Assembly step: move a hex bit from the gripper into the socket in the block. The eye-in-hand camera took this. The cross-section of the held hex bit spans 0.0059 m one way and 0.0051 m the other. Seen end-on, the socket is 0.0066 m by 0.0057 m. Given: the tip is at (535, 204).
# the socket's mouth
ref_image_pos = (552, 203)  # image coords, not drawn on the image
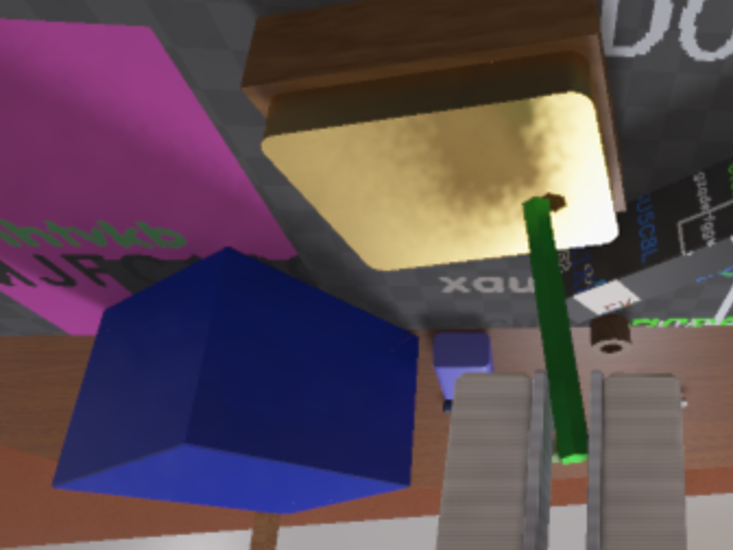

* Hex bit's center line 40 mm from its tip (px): (566, 400)
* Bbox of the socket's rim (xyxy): [537, 193, 566, 212]
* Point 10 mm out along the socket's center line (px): (553, 242)
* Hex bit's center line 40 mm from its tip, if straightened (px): (541, 404)
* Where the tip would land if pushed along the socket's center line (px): (534, 167)
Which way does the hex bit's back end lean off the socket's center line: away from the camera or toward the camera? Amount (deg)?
Toward, 1°
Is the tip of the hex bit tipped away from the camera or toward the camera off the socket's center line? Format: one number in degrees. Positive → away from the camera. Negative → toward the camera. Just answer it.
+1
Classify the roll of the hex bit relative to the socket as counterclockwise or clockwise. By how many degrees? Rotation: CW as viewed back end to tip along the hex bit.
Unclear from this view: somewhere between 18° clockwise and 11° counterclockwise. A closer look or another angle would help.
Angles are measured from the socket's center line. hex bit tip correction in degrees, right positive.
6
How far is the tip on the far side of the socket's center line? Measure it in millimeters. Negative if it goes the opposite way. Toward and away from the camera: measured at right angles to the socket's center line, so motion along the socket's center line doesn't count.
-11
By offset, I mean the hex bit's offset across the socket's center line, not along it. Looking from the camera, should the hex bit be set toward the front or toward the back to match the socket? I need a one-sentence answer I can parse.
It should be set toward the back.
